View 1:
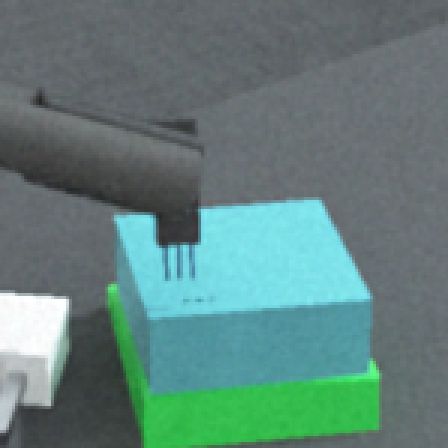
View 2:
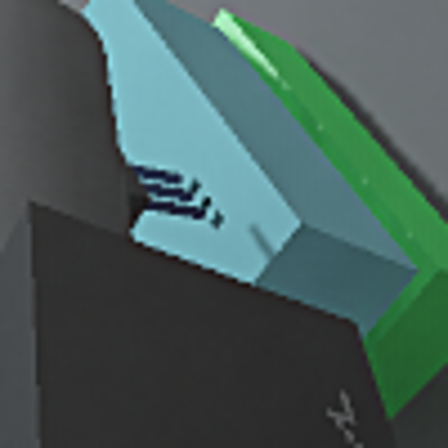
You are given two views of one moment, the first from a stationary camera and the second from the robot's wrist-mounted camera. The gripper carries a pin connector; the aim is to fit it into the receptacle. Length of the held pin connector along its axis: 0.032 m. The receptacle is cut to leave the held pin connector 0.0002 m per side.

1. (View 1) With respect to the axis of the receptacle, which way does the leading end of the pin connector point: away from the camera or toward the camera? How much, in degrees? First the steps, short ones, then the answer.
If it were straight, the pin connector would be seen about 65° from end-on
It's seen about 75° from end-on
Its rear end leans 75 - 65 = 10° away from the camera, so its leading end points toward the camera
Answer: 10 deg toward
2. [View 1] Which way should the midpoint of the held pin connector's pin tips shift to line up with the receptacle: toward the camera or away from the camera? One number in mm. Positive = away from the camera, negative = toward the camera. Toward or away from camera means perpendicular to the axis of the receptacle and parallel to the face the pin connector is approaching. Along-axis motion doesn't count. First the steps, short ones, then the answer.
View 1: leading end at [180, 279], receptacle at [199, 299]
View 2: leading end at [191, 196], receptacle at [205, 203]
Let g be the gap along the axis, d the offset away from view 1's camera, and s the offset to the right in view 1
s ≈ -3.7 mm
In view 1 it looks 4.1 mm out along the axis: 0.9 g + 0.44 d = 4.1
In view 2 it looks -0.1 mm across the axis (down is positive): 0.85 d - 0.53 s = -0.1
Solving: g = 5.7 mm, d = -2.4 mm
Answer: +2.4
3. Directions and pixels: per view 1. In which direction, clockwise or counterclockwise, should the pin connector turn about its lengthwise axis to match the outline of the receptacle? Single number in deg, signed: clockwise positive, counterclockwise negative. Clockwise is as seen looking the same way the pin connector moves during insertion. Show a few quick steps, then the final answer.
Across its leading end, its midline runs from [165, 280] to [194, 278]
Matched to the receptacle, that would run from [165, 280] to [194, 278]
So it's rolled about 0°
Answer: 0
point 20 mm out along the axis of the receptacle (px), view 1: [198, 207]
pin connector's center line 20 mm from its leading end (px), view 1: [175, 179]
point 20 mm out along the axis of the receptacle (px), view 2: [42, 136]
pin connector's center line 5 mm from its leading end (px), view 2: [145, 188]
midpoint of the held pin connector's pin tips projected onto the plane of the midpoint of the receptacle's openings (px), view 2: [235, 214]
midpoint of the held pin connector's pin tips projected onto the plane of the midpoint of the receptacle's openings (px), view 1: [180, 305]
